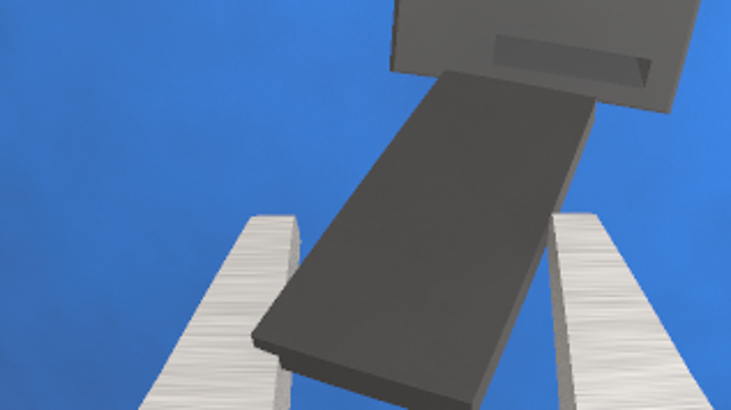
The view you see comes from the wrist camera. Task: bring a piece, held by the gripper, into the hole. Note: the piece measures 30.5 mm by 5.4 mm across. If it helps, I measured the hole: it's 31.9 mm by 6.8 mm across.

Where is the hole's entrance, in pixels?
(572, 61)
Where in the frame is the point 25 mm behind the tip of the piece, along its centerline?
(479, 165)
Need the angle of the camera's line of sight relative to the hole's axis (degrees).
25
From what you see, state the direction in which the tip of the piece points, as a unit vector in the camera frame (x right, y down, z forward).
[0.37, -0.61, 0.70]
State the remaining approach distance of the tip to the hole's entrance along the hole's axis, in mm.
9.4 mm
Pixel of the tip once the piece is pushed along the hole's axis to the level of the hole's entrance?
(520, 73)
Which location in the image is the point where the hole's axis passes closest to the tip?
(574, 82)
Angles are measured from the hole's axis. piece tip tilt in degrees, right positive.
14
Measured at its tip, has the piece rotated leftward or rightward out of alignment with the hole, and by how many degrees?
Rightward, 14°
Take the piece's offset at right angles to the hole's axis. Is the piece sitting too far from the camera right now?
Yes
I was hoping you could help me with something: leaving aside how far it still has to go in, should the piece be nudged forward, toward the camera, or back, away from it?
forward
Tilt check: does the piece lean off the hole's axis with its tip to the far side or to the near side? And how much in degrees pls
2° to the near side
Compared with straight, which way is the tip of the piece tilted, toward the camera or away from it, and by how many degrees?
Toward the camera, 2°
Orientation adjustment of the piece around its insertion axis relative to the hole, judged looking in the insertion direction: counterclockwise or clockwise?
clockwise
